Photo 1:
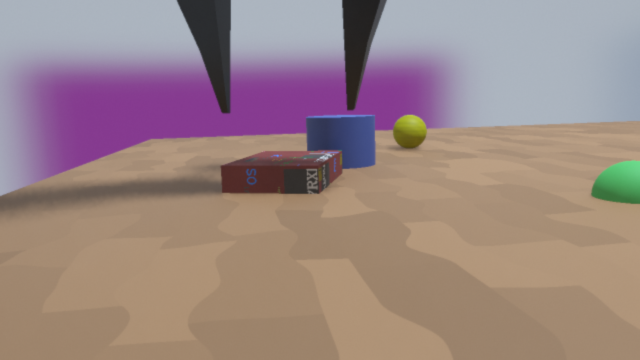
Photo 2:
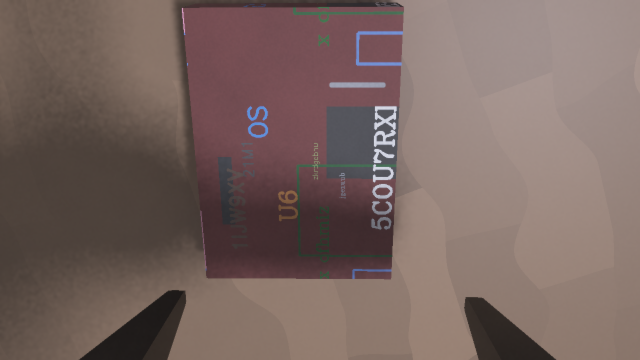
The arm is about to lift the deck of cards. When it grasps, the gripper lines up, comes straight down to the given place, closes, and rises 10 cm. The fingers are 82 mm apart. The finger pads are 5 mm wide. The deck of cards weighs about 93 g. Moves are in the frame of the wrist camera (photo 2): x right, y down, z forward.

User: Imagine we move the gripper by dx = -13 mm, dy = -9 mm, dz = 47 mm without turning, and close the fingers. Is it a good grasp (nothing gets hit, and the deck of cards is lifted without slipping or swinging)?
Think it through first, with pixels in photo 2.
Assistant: Open fingertips: [182, 246] and [399, 251]
Their height above the table: 6 mm
Way in: clear.
The fingers overlap it by 13 mm from their tips.
Width at the pads: 66 mm
Once gripped, the pads press on it head-on.
Weight: about 93 g
Center of mass: [297, 146], 42 mm horizontally from the middle of where it's gripped
The pads can hold that.
Answer: Yes.
